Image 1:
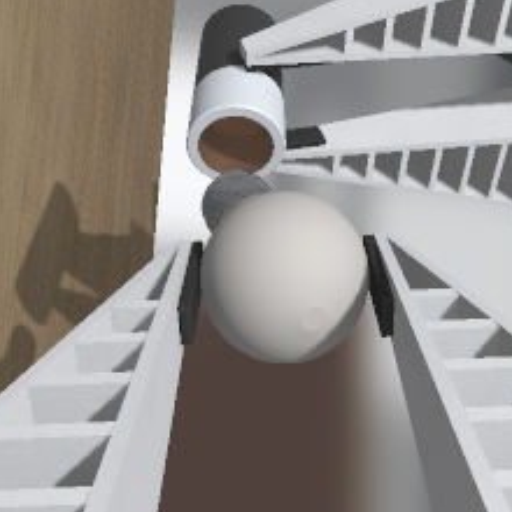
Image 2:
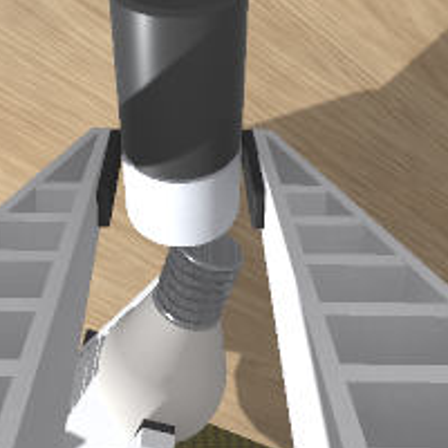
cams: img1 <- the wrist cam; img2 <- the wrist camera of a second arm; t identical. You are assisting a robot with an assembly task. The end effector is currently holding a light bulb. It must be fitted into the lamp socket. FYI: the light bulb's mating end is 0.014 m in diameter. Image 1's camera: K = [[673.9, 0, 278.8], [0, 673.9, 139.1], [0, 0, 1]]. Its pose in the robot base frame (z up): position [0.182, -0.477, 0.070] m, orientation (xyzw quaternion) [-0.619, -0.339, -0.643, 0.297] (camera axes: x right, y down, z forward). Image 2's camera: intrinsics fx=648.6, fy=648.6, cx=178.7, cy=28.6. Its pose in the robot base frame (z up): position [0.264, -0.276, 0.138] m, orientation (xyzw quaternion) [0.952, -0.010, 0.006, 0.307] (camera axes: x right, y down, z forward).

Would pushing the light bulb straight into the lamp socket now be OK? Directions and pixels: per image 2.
No. Swing the light bulb's rear end 18 degrees to the right and 17 degrees further from the camera, pivoting on its leading end. Move the light bulb 5 mm to the left. Then push it straight in.
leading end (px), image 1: [235, 202]
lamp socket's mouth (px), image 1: [236, 147]
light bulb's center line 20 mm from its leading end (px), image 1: [265, 247]
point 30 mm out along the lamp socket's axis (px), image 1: [230, 257]
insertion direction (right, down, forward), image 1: [-0.02, -0.60, 0.80]
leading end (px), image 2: [210, 243]
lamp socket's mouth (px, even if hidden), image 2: [182, 202]
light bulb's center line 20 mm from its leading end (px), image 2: [177, 329]
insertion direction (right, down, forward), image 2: [-0.02, -0.85, -0.53]
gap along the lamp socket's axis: 11 mm
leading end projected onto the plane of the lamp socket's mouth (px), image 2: [210, 203]
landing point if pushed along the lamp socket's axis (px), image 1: [236, 166]
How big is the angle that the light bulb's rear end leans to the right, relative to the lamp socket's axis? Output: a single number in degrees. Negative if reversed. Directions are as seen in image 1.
15
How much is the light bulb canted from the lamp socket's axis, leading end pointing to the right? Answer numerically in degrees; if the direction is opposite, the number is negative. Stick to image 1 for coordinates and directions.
-15
